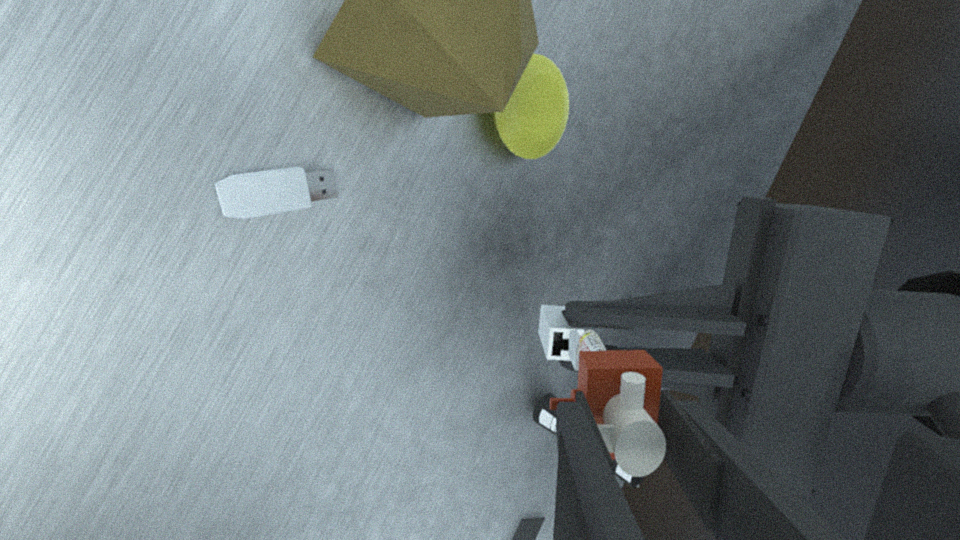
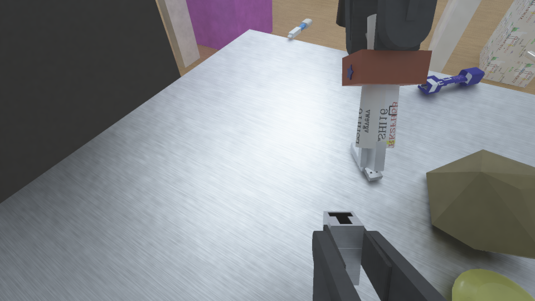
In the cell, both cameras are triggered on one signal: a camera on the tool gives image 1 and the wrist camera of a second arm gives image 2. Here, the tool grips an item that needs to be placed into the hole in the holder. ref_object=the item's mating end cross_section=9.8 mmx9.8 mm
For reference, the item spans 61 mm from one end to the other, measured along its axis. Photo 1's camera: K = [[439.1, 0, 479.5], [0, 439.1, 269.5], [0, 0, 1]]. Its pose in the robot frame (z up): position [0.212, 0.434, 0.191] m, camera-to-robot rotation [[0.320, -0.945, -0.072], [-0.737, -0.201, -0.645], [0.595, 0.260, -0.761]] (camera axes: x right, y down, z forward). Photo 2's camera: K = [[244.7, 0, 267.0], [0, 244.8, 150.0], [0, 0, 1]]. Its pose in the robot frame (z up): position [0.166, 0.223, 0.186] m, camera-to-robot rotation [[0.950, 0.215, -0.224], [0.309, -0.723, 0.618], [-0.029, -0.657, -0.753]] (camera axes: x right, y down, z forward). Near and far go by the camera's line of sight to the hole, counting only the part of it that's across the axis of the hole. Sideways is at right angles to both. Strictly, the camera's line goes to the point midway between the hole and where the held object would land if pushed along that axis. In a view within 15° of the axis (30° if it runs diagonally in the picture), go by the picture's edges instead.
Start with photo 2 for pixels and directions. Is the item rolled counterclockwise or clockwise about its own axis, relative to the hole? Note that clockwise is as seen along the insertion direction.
Counterclockwise
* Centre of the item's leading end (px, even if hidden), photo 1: (582, 341)
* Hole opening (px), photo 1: (565, 344)
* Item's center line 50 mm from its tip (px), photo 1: (625, 421)
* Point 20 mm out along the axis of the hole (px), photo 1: (575, 366)
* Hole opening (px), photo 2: (342, 217)
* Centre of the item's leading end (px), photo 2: (373, 168)
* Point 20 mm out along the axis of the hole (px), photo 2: (345, 176)
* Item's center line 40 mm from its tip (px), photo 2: (381, 73)
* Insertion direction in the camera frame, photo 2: [0.00, 0.98, 0.21]
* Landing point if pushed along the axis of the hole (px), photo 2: (368, 218)
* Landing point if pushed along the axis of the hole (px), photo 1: (569, 318)
